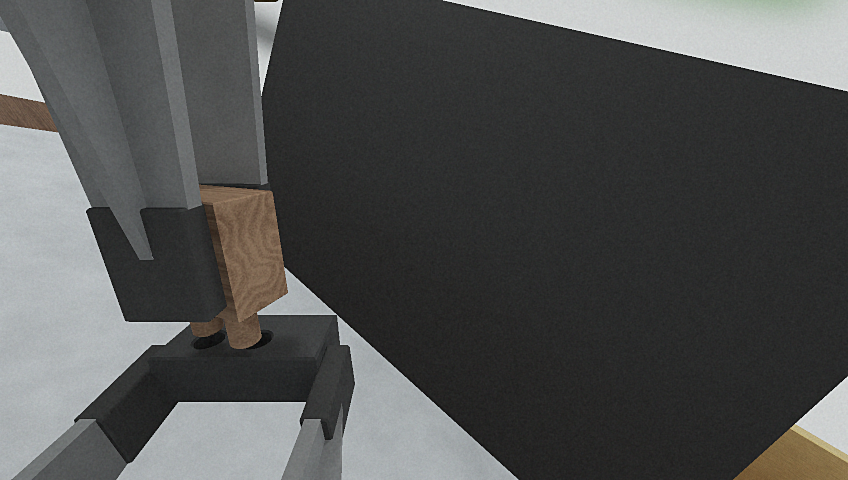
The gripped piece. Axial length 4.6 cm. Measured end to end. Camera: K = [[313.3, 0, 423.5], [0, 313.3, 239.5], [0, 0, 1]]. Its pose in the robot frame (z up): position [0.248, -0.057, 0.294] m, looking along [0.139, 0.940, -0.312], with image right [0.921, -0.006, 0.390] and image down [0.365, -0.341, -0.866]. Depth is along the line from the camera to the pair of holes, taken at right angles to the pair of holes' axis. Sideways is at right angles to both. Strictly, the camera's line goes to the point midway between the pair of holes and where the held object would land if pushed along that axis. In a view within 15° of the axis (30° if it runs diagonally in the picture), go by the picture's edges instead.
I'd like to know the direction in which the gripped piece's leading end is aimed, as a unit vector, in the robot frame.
[0.39, -0.01, -0.92]
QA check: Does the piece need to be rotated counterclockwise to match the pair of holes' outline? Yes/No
Yes
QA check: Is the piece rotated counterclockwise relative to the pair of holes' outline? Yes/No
No
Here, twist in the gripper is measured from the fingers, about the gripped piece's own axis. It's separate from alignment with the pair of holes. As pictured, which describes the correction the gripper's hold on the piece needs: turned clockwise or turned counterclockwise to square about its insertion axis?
It needs to be turned counterclockwise.
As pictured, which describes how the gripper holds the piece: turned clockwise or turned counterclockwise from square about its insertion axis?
It's held turned clockwise from square.
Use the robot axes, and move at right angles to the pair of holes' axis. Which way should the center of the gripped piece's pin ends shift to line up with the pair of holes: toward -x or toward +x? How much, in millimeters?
2.2 mm -x
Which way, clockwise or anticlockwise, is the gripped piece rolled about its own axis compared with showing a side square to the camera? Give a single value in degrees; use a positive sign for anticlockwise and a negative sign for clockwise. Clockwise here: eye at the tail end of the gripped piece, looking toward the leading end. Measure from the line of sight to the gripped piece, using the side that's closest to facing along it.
33
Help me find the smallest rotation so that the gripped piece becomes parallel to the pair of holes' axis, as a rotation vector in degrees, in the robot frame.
[1, 0, 0]
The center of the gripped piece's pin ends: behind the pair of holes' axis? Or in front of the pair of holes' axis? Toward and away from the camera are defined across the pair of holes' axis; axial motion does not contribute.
In front
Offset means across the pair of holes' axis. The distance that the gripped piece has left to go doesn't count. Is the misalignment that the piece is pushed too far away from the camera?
No
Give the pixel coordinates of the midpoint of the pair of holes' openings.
[233, 339]
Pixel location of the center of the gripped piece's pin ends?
[227, 335]
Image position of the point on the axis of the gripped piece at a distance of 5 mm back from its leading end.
[224, 322]
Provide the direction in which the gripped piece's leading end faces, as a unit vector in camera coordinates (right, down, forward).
[0.00, 0.94, 0.33]
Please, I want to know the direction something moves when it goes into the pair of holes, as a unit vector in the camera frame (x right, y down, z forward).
[0.00, 0.94, 0.34]
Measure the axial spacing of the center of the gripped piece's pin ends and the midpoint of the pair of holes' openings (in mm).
5.6
